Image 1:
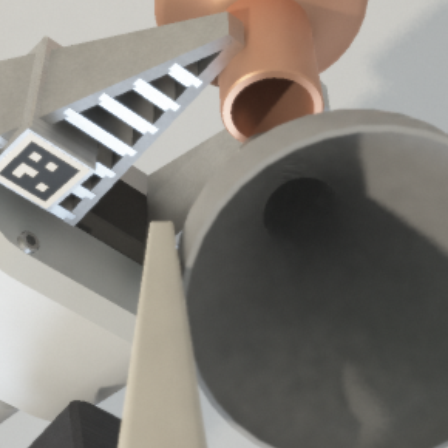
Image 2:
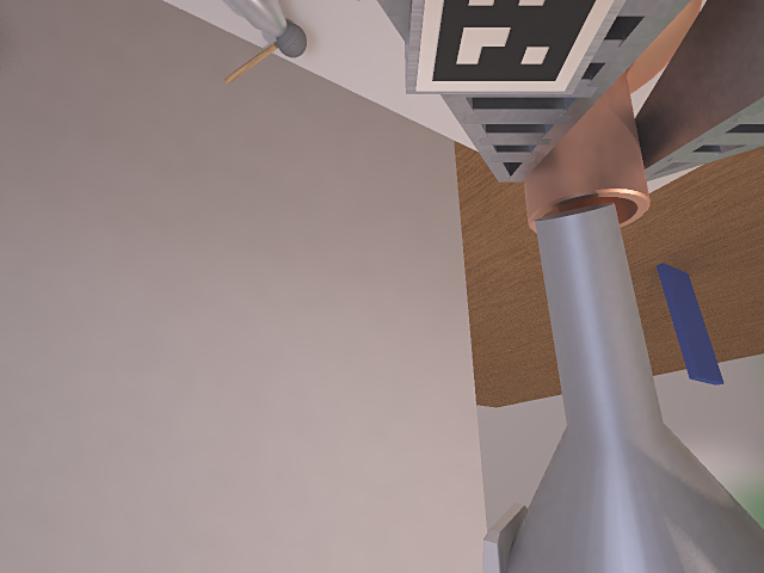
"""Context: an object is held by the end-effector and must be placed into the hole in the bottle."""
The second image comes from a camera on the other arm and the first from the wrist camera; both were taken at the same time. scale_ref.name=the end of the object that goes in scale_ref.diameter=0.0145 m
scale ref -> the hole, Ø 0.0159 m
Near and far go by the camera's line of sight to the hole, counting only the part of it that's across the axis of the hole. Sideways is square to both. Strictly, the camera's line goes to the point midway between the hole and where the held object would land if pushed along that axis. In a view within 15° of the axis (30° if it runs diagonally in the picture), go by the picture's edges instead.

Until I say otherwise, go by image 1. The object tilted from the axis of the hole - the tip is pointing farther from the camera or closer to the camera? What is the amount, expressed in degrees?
26° farther
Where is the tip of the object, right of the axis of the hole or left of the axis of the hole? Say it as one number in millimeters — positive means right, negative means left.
-2
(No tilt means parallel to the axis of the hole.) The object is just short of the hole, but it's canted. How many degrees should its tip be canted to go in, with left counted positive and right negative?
-8°
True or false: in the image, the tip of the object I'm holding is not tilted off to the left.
False
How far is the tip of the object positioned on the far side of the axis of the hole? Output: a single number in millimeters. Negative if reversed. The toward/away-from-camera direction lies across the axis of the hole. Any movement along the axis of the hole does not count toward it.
10
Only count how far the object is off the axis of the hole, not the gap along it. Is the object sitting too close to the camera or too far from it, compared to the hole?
Too far
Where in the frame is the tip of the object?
[265, 160]
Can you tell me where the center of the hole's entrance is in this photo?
[272, 111]
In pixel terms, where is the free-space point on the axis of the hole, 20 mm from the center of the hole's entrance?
[280, 181]
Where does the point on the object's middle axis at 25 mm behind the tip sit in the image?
[289, 196]
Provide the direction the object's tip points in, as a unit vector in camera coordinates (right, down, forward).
[0.00, -0.26, 0.96]
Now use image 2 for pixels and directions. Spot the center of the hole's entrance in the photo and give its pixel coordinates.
[586, 217]
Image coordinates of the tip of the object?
[573, 211]
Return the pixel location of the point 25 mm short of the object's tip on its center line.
[601, 361]
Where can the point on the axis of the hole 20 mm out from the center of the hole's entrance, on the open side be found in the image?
[602, 330]
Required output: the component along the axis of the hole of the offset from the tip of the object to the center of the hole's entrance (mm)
3
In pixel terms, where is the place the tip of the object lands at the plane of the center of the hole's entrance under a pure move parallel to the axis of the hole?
[571, 195]
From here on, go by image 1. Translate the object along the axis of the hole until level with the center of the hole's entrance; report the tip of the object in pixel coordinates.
[264, 151]
